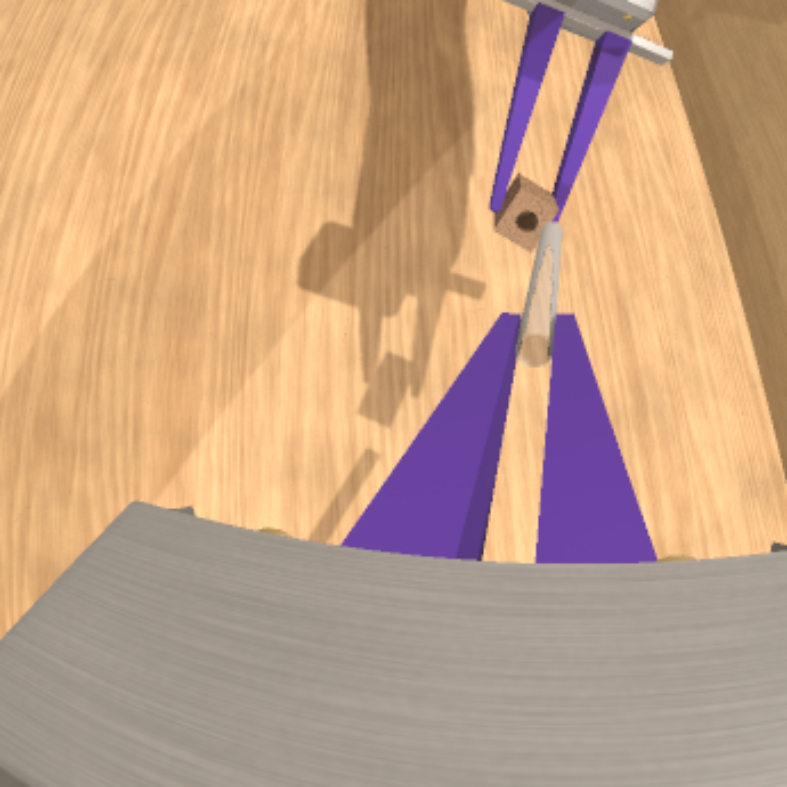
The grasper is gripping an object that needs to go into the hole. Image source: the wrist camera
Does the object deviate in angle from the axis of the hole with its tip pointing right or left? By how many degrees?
6 degrees right
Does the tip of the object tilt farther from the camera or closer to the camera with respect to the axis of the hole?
Farther
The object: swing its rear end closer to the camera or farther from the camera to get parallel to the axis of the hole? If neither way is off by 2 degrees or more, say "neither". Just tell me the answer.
Farther
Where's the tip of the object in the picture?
(551, 232)
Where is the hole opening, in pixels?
(527, 221)
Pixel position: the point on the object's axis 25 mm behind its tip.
(549, 247)
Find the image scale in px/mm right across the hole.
2.2
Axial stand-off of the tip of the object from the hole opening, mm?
Unclear at this size: probably 7 to 36 mm. A closer look would settle it.
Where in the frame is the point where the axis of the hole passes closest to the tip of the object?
(529, 235)
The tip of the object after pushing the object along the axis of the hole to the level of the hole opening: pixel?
(547, 219)
